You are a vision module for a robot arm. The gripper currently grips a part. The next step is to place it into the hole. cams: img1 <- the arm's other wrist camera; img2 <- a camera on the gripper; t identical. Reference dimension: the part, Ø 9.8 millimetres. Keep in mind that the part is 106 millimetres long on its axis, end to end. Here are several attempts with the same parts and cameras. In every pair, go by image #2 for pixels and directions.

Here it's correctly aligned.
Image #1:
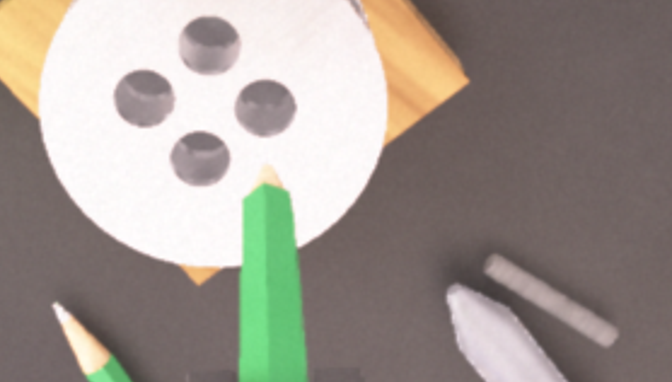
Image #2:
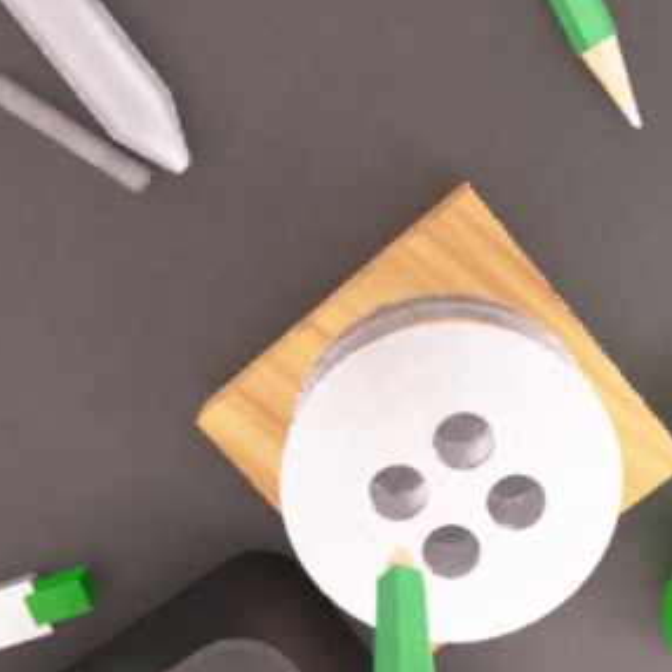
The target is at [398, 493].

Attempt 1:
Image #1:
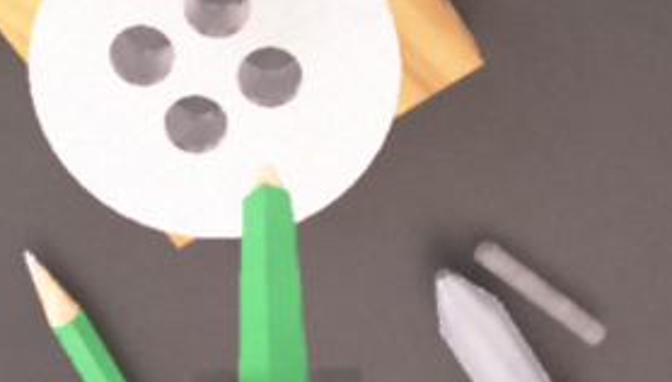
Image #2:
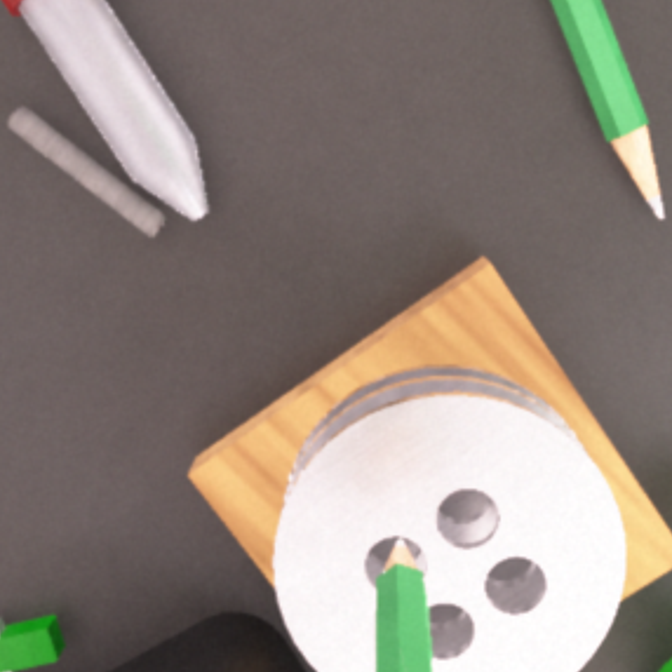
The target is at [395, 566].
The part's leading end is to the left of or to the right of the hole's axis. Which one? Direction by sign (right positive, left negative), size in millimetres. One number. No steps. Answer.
+1.3
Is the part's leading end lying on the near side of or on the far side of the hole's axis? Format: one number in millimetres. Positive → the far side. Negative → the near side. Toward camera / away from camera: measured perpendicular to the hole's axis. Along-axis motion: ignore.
-10.6
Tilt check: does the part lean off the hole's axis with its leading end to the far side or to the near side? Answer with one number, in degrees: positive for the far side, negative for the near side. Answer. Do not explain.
-3
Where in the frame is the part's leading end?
[400, 541]
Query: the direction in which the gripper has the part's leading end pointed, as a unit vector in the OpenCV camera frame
[0.03, -0.34, 0.94]

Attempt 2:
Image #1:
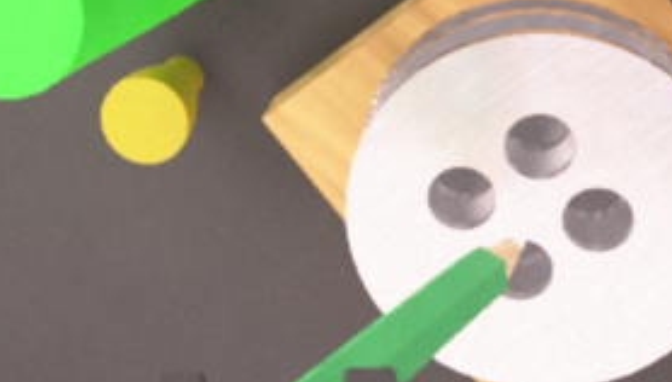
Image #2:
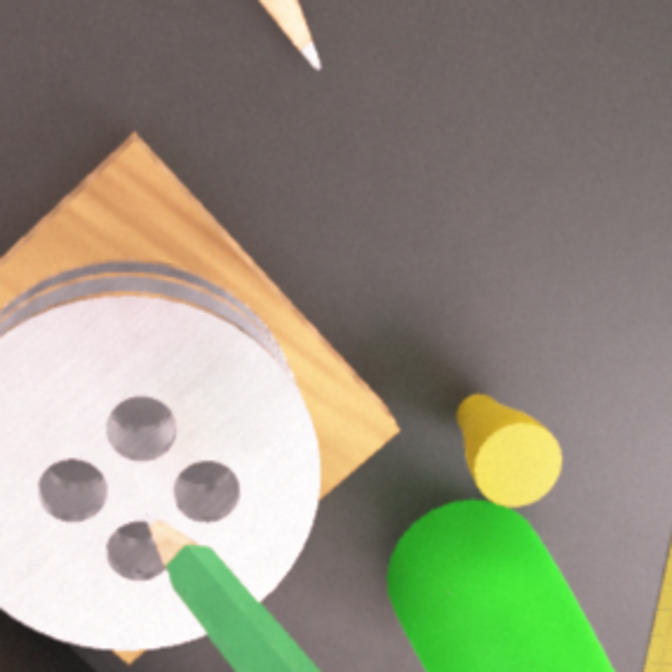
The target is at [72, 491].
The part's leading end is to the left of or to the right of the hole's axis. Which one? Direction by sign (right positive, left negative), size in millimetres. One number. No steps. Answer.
+14.0
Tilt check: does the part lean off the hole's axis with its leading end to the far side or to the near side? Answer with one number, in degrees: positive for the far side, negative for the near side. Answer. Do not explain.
-3
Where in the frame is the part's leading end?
[147, 514]
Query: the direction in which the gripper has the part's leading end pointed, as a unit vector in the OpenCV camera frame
[-0.48, -0.41, 0.77]

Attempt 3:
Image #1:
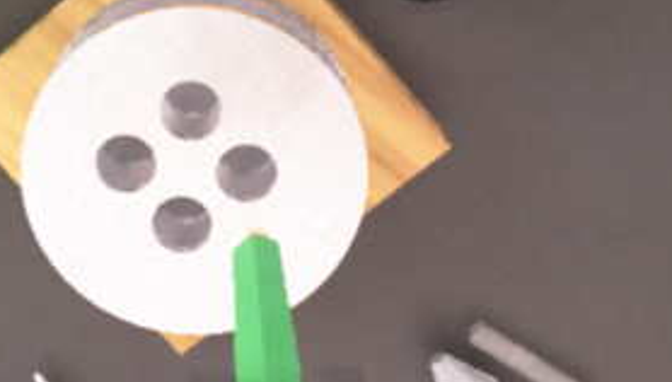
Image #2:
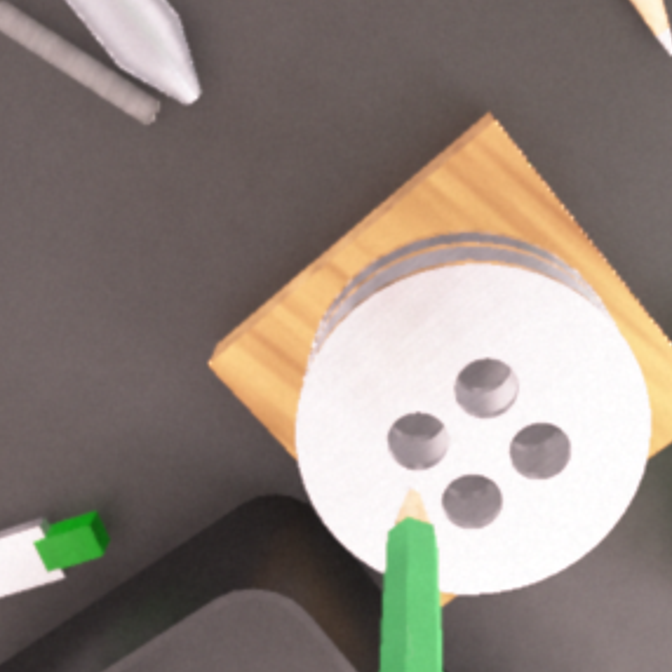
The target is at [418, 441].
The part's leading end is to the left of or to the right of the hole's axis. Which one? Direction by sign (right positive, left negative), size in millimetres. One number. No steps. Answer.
-1.3
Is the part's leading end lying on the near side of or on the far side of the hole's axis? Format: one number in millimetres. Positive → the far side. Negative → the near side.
-1.3
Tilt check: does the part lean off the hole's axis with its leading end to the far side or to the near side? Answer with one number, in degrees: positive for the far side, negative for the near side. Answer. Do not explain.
-5
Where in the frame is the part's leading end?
[413, 482]
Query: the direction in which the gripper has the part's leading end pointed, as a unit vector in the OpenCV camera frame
[0.05, -0.48, 0.87]

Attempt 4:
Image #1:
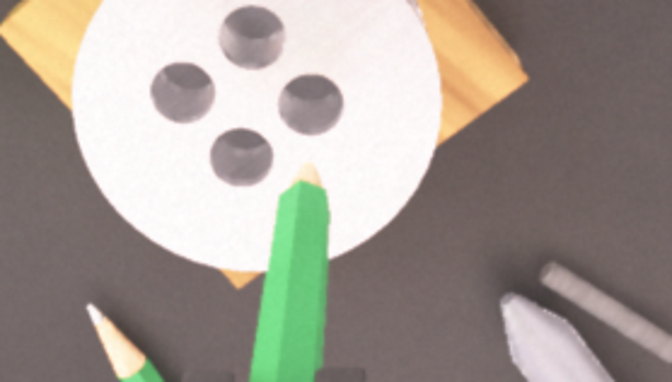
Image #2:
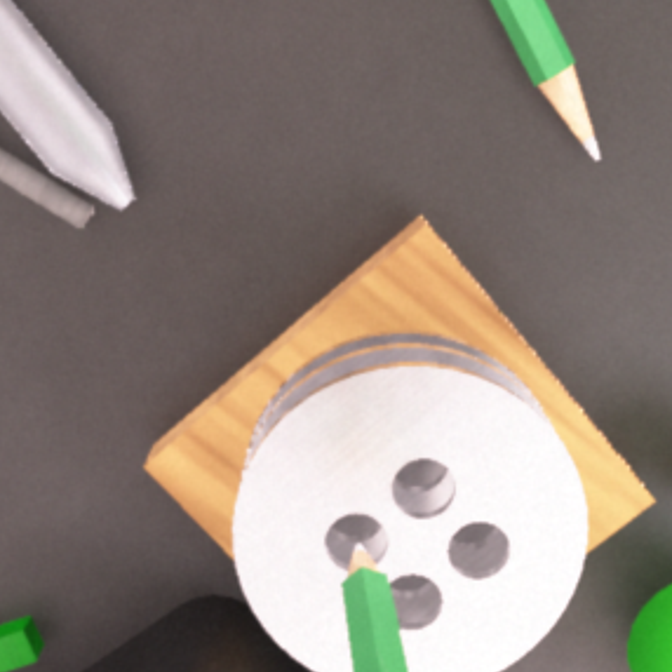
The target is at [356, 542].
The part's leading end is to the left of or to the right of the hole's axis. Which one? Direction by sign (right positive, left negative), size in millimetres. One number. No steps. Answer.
+0.4
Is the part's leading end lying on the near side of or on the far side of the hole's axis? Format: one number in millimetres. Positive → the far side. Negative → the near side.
-5.1
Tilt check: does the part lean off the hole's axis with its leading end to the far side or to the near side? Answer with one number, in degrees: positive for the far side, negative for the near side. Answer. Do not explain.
0
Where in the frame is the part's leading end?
[358, 546]
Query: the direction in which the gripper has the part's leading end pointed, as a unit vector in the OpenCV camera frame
[-0.06, -0.33, 0.94]

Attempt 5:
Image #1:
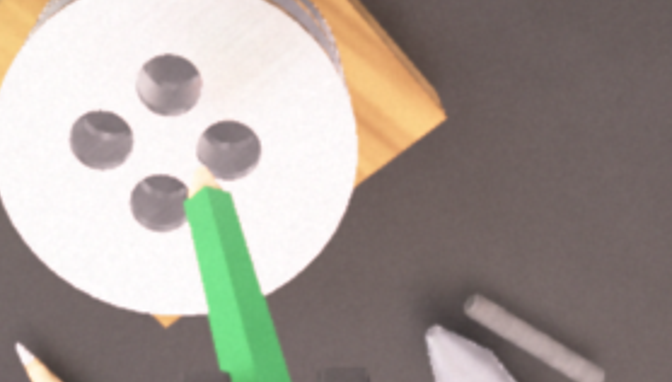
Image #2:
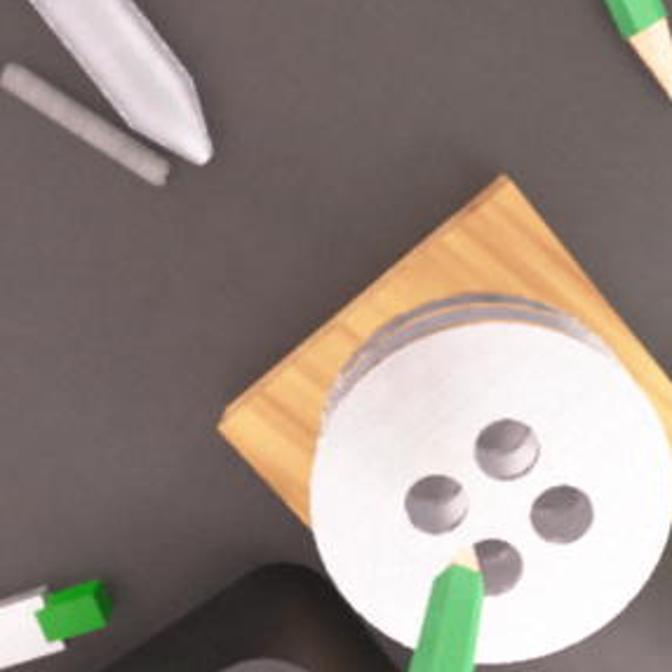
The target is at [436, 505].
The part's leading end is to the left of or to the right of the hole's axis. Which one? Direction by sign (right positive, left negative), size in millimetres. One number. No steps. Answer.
+5.2
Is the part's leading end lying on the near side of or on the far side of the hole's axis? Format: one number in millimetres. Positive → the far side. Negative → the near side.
+3.7
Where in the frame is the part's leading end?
[468, 542]
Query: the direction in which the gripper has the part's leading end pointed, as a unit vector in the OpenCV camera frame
[0.17, -0.34, 0.92]
